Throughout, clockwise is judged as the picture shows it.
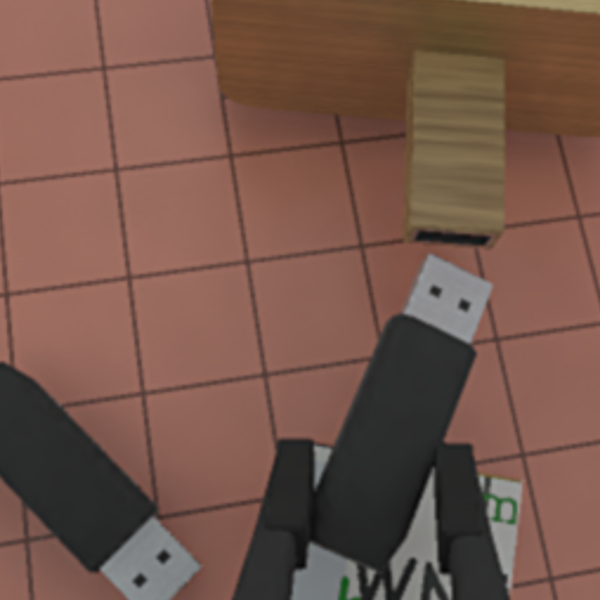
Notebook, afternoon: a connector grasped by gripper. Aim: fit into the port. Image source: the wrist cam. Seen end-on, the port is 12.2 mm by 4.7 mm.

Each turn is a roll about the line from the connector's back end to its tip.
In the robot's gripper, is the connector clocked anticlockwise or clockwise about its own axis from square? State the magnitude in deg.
Clockwise, 15.7°
